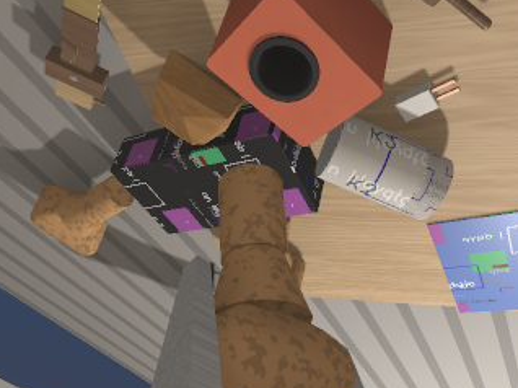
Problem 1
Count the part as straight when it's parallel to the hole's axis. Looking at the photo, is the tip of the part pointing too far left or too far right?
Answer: It's pointing too far left.
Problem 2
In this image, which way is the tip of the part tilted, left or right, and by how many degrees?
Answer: Left, 16 degrees
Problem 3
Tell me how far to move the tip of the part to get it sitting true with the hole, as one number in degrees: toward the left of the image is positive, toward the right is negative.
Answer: -16°
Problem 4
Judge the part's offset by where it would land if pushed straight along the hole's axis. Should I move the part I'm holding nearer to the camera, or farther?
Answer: I should move it farther.
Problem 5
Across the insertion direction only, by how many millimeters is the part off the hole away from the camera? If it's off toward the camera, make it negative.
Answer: -3.8 mm
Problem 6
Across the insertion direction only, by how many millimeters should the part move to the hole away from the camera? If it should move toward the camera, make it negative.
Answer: +3.8 mm
